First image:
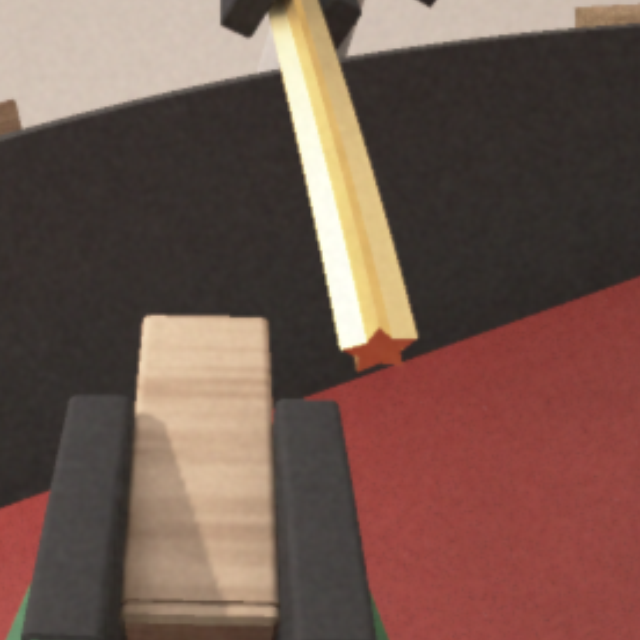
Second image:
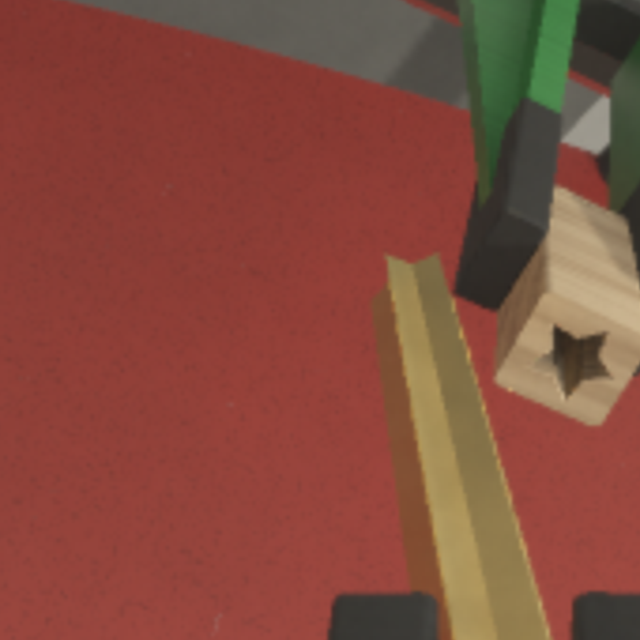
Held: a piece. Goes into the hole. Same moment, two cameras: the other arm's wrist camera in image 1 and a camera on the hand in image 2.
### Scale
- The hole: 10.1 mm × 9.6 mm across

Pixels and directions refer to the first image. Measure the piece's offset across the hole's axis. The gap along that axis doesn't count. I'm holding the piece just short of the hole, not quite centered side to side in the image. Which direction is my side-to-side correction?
Leftward.

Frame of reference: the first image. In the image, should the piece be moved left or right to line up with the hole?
Left

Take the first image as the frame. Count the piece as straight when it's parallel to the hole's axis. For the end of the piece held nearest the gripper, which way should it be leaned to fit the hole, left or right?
right

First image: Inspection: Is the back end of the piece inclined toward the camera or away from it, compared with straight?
The back end is inclined 8.6° toward the camera.

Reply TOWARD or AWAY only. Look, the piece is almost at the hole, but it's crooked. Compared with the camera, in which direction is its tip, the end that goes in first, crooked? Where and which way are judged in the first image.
AWAY
